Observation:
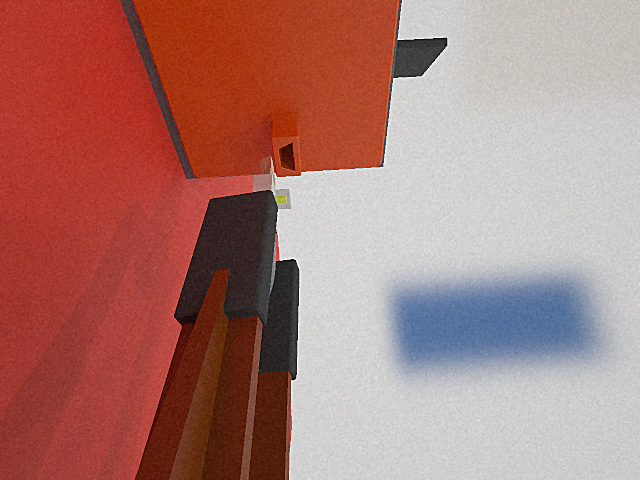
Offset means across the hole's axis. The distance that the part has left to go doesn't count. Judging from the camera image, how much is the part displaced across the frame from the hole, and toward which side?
8 mm toward the left
